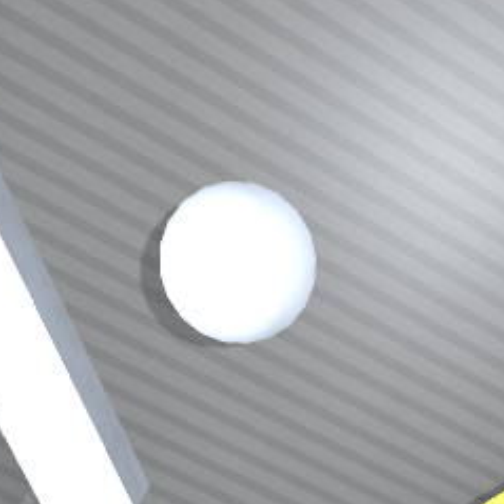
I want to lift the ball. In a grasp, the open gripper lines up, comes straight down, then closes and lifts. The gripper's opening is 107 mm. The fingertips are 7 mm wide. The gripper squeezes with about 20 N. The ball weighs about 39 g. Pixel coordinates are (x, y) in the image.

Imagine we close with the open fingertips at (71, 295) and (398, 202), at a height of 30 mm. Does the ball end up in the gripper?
Yes.
